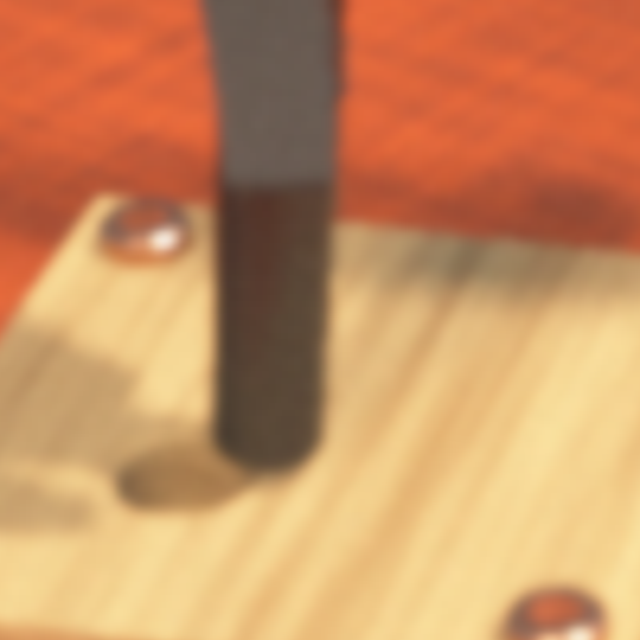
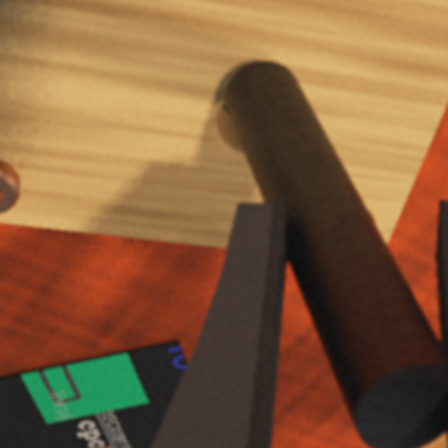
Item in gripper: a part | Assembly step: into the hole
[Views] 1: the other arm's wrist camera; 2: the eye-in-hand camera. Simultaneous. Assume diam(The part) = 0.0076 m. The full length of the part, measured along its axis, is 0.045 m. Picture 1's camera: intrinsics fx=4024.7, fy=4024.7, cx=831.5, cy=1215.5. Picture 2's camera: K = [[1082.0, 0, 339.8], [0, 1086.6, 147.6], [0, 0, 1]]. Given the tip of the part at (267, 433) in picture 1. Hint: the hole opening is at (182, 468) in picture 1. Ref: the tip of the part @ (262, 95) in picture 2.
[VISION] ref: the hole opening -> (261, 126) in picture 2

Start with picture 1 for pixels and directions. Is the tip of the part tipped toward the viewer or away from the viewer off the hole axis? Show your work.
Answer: If it were straight, the part would be seen about 58° from end-on
It's seen about 49° from end-on
Its rear end leans 58 - 49 = 9° toward the viewer, so its tip points away from the viewer
=> away
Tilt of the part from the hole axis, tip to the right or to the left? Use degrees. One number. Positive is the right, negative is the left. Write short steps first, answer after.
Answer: Tip at (267, 433)
10 mm back along its center line: (271, 311)
If it were straight, that would be at (249, 297)
The difference has a component of 19.8 px to the right
At about 16.03 px/mm, that's 19.8 / 16.03 = 1.2 mm
Its rear end leans asin(1.2 / 10) = 7° that way, so its tip points to the left
=> -7
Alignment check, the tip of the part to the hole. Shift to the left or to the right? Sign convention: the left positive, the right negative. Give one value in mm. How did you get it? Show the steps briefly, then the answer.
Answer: Tip at (267, 433), hole at (182, 468)
Gap along the axis ≈ 2.4 mm
Pushed straight in, it lands at (271, 465)
Its miss has a component of 88.5 px to the right
Scale that way ≈ 15.5 px/mm
Offset = 88.5 / 15.5 = 5.7 mm
=> +5.7
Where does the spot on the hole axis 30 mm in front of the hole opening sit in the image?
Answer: (118, 42)
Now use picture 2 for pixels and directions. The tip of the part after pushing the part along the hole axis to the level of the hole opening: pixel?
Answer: (260, 80)
